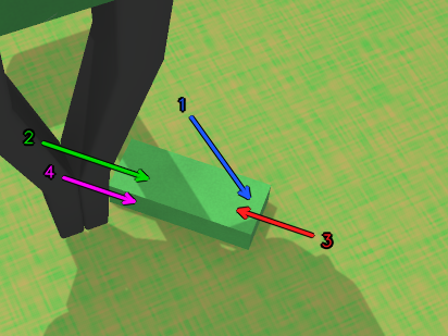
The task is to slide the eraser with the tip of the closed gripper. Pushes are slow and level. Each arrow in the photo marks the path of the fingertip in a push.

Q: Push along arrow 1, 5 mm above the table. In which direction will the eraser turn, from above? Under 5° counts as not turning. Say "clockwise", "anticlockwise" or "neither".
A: clockwise

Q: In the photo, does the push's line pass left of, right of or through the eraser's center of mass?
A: Right of it

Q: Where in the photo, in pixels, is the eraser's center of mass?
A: (189, 193)

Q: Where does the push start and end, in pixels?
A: From (191, 117) to (248, 197)
